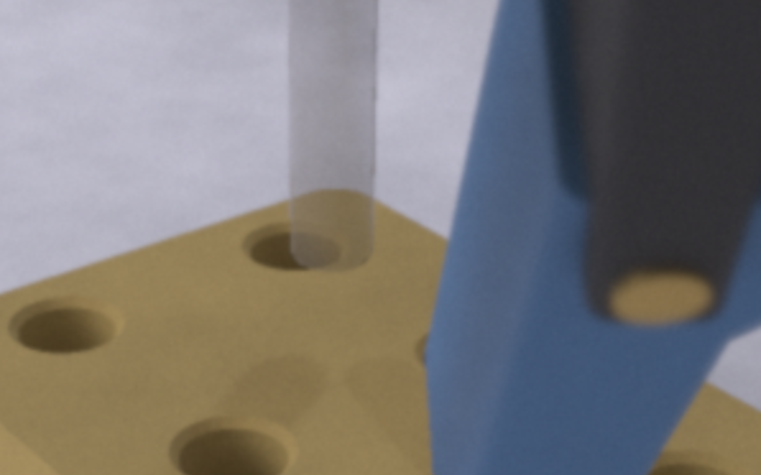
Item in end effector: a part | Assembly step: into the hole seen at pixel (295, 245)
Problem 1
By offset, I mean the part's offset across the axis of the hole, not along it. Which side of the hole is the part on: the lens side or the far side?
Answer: the lens side
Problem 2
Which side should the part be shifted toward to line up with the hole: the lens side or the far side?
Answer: the far side
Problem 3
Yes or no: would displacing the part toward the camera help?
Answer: No
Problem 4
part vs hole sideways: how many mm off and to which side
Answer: 4.9 mm, right
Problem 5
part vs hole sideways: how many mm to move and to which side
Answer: 4.9 mm, left
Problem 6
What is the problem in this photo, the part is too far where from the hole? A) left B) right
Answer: B
